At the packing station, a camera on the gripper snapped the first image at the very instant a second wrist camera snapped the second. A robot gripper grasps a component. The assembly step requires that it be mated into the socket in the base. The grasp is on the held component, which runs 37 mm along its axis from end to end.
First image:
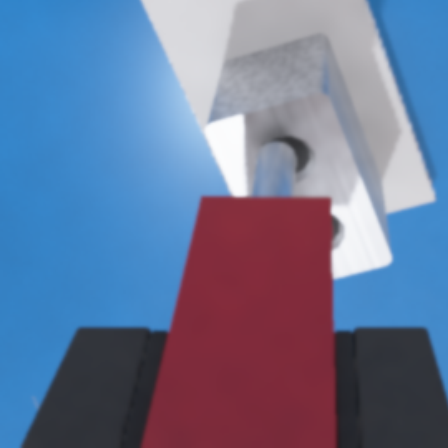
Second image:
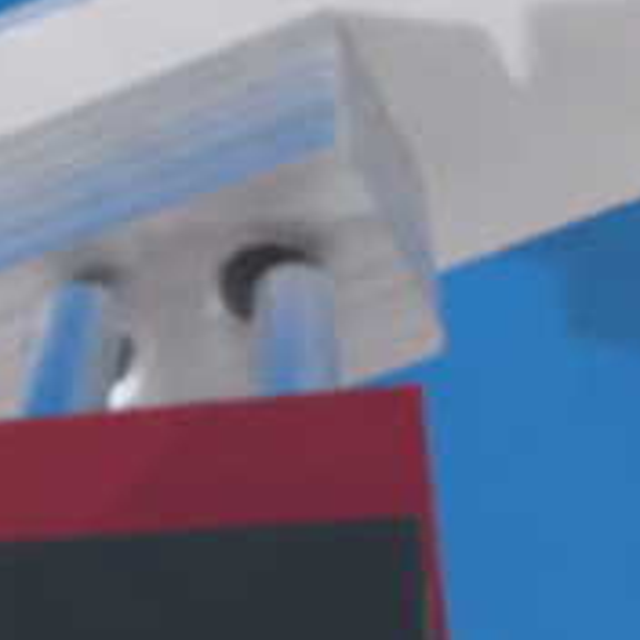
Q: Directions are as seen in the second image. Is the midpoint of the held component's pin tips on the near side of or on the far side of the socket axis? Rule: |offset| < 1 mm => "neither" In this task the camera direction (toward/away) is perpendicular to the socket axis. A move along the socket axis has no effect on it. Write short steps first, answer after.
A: The second image: tip at (188, 307), socket at (174, 331)
The first image: tip at (277, 197), socket at (301, 197)
Let g be the gap along the axis, d the offset away from the second image's camera, and s the offset to the right in the second image
s ≈ 0.7 mm
In the second image it looks -1.2 mm out along the axis: 0.72 g + 0.69 d = -1.2
In the first image it looks -3.0 mm across the axis (right is positive): 0.99 d + 0.17 s = -3.0
Solving: g = 1.4 mm, d = -3.2 mm
Answer: near side
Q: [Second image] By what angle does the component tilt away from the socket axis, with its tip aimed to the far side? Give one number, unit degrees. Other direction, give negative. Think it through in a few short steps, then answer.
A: If it were straight, the component would be seen about 45° from end-on
It's seen about 45° from end-on
Its back end leans 45 - 45 = 0°
Answer: 0
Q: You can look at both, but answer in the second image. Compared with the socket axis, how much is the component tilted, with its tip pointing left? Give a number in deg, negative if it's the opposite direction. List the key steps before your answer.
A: Tip at (188, 307)
10 mm back along its center line: (172, 471)
If it were straight, that would be at (172, 472)
The difference has a component of 0.2 px right
At about 20.47 px/mm, that's 0.2 / 20.47 = 0.0 mm
Its back end leans asin(0.0 / 10) = 0° that way
Answer: 0
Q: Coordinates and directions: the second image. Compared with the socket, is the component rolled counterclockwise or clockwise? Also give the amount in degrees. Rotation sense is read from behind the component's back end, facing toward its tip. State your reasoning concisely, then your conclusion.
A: Across its tip, its midline runs from (42, 320) to (334, 294)
Matched to the socket, that would run from (57, 356) to (322, 256)
So it's rolled about 19° clockwise
Answer: clockwise, 19 degrees
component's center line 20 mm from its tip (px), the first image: (261, 375)
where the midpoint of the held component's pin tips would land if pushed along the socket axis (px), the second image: (190, 287)
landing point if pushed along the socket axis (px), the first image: (278, 188)
